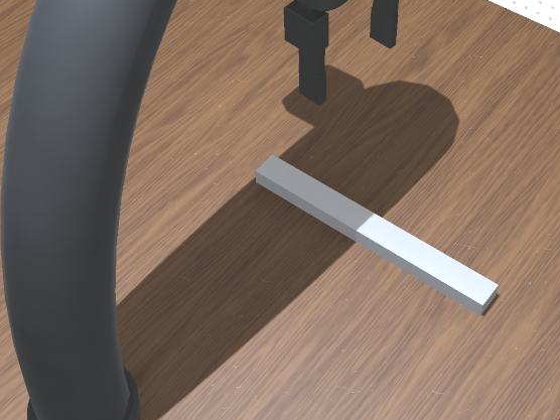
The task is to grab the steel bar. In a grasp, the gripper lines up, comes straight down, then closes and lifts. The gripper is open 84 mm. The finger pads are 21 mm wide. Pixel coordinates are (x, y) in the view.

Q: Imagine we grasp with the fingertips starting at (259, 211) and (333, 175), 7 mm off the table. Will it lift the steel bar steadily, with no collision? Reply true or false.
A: false
